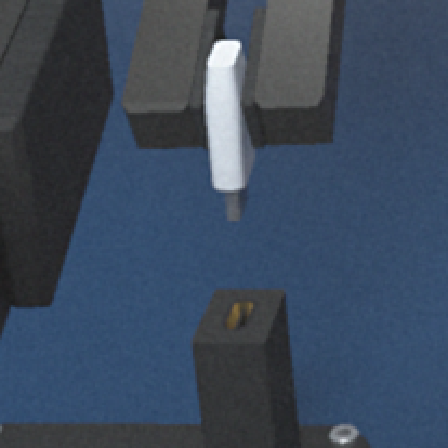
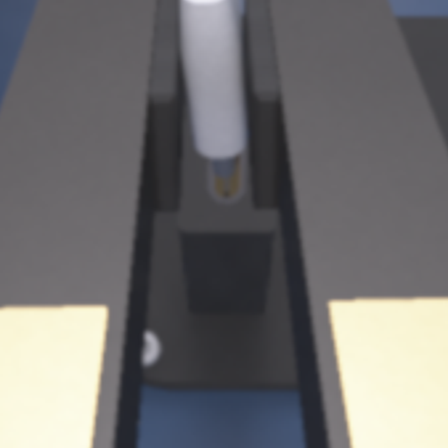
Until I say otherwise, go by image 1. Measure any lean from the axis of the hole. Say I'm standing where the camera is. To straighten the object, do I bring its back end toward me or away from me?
Away

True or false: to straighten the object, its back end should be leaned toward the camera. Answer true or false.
false

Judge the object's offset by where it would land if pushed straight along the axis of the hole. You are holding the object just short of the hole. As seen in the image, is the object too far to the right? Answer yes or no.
Yes

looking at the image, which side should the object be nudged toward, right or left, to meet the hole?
left

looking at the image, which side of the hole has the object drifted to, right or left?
right

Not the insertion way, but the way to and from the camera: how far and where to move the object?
5.5 mm closer to the camera
